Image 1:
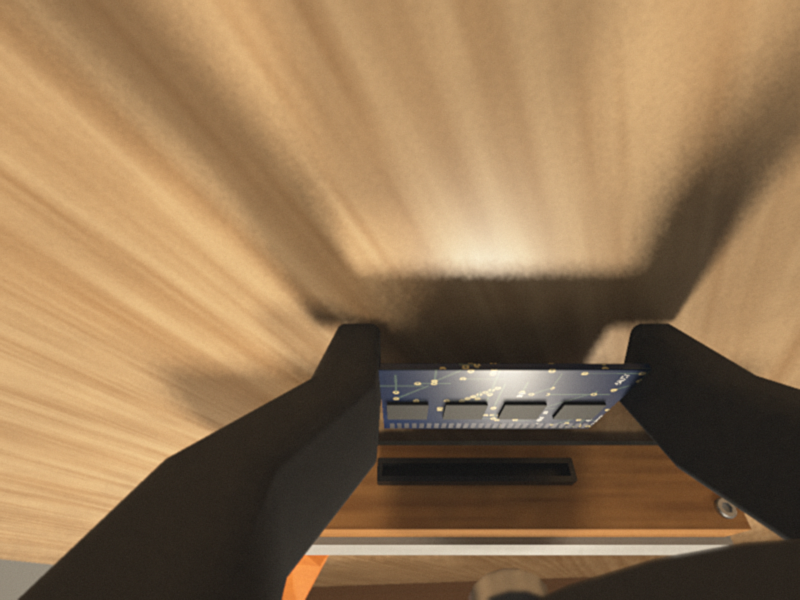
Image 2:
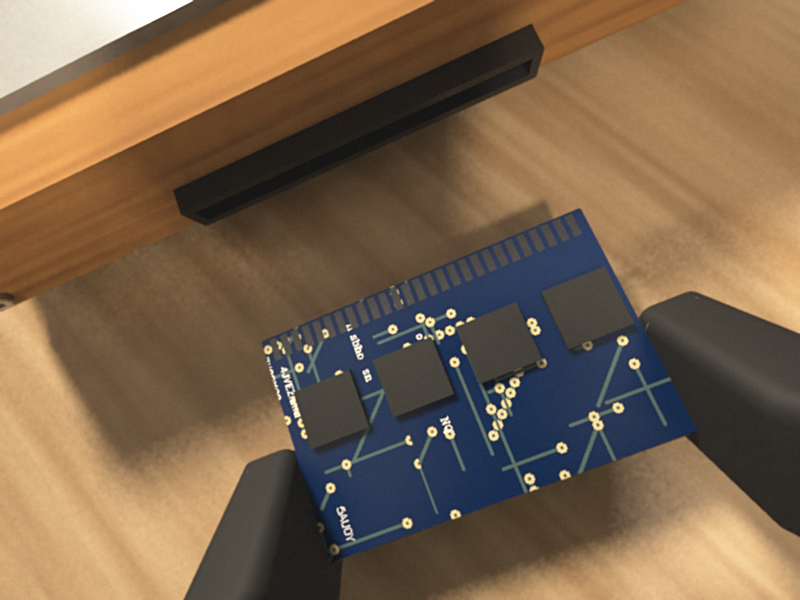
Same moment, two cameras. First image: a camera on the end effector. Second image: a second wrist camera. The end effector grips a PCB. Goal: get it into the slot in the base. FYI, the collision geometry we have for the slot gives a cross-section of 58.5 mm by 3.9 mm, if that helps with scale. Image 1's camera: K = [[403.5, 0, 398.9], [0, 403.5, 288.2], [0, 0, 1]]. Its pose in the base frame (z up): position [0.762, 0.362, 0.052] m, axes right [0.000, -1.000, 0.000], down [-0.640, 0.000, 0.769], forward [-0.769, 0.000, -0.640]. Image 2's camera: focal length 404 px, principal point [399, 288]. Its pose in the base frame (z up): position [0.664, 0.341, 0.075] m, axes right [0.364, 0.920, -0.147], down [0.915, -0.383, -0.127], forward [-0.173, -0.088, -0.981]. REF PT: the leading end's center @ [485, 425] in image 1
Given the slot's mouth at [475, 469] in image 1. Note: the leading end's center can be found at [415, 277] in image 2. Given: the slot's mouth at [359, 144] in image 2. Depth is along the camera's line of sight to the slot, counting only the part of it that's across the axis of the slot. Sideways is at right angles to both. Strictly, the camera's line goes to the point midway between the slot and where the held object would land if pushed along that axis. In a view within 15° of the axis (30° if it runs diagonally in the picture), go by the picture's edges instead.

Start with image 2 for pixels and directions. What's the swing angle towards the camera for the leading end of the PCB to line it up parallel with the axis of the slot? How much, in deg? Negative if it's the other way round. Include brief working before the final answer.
Leading end at [415, 277]
30 mm back along its center line: [489, 459]
If it were straight, that would be at [488, 457]
The difference has a component of 2.2 px closer to the camera
At about 1.95 px/mm, that's 2.2 / 1.95 = 1.1 mm
Its back end leans asin(1.1 / 30) = 2° that way, so its leading end points farther from the camera
=> 2
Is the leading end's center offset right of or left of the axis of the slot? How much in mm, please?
0.2 mm right
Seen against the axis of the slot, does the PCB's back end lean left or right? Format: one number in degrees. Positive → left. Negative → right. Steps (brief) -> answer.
Leading end at [415, 277]
30 mm back along its center line: [489, 459]
If it were straight, that would be at [488, 457]
The difference has a component of 0.1 px right
At about 6.66 px/mm, that's 0.1 / 6.66 = 0.0 mm
Its back end leans asin(0.0 / 30) = 0° that way
=> 0
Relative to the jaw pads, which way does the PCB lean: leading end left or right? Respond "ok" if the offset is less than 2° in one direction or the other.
ok
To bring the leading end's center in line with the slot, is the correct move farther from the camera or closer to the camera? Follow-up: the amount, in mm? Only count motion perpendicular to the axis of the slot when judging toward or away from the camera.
5.0 mm closer
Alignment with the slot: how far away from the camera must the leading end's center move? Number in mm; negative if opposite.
-5.0
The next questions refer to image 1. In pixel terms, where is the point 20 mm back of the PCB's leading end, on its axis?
[499, 396]
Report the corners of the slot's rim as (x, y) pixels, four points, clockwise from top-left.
[382, 462], [568, 462], [571, 475], [382, 475]
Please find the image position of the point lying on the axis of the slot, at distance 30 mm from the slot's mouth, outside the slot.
[493, 434]
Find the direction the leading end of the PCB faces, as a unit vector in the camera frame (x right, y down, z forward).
[0.00, 0.61, 0.79]
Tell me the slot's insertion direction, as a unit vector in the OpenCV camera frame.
[0.00, 0.64, 0.77]
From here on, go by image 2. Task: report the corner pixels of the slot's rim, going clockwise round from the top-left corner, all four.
[194, 213], [533, 58], [528, 75], [208, 220]
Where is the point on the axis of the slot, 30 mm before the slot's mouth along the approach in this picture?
[429, 316]
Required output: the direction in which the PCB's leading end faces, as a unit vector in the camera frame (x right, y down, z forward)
[-0.36, -0.91, 0.21]
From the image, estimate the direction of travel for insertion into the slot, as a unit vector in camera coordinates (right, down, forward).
[-0.36, -0.91, 0.17]
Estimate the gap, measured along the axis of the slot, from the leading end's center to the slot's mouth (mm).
22.8
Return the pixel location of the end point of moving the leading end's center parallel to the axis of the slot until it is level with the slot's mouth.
[366, 158]
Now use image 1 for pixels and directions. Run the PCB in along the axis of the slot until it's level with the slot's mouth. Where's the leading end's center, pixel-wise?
[474, 452]
